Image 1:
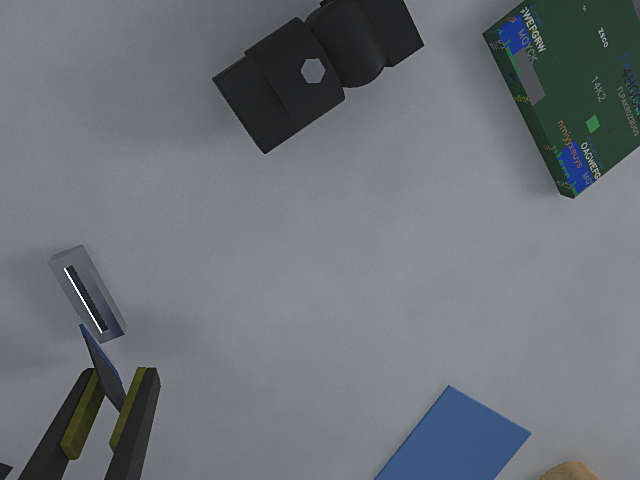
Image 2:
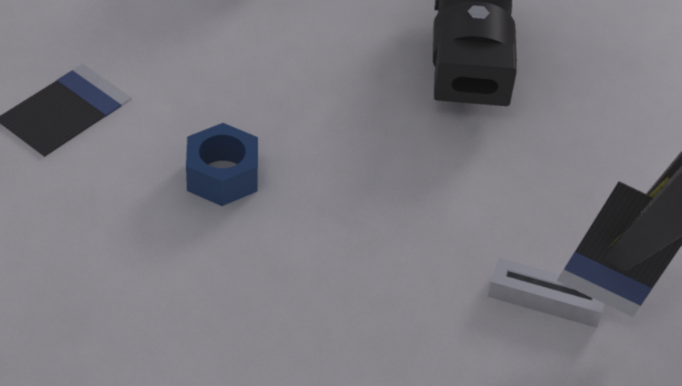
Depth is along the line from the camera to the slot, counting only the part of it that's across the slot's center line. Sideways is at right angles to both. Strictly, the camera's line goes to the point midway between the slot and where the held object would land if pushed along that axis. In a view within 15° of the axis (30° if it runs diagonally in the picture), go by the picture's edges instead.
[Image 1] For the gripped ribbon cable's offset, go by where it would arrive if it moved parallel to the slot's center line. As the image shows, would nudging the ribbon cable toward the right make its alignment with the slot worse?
Yes

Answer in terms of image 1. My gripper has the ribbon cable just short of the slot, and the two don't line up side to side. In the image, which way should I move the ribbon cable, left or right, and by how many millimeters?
Left, 6.1 mm

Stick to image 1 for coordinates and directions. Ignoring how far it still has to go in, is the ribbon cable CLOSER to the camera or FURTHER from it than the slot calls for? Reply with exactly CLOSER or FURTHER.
FURTHER

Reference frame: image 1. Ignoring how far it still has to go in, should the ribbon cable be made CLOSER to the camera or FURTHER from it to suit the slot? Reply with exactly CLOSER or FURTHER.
CLOSER

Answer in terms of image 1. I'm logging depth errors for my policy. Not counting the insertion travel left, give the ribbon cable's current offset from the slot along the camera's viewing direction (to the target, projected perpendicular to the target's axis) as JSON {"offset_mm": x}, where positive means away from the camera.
{"offset_mm": 10.4}

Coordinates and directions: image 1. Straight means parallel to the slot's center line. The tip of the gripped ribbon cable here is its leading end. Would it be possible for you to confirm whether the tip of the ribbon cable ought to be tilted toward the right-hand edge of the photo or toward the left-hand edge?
It ought to be tilted toward the right-hand edge.

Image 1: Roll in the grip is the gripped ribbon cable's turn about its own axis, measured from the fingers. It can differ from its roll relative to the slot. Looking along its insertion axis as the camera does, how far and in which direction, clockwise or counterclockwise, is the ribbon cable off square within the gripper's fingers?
It's 14° counterclockwise off square in the fingers.
